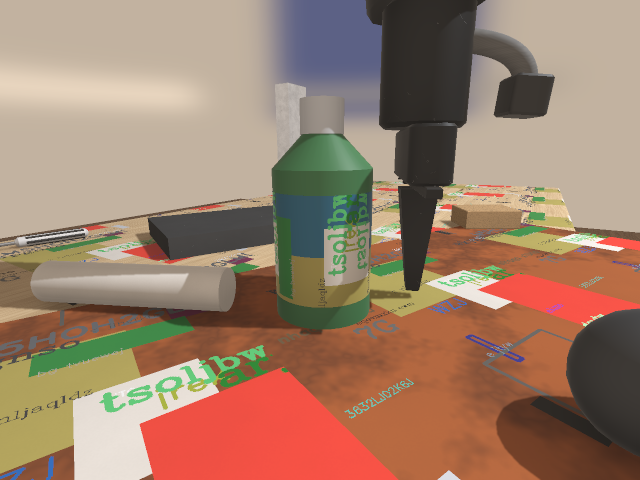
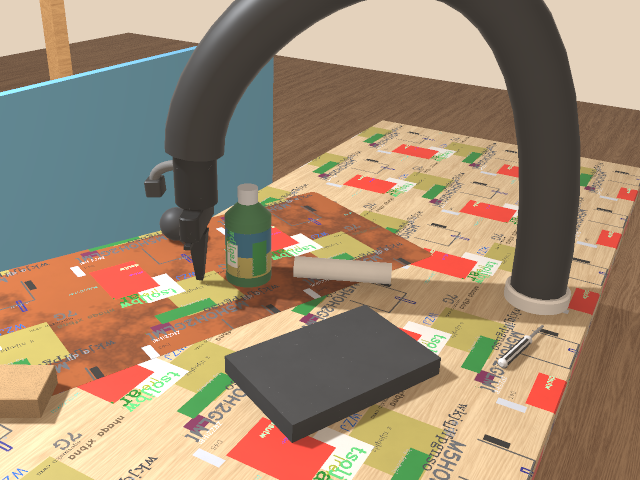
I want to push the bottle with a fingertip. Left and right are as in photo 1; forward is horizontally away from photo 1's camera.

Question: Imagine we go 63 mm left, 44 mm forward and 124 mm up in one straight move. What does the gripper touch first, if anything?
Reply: Nothing
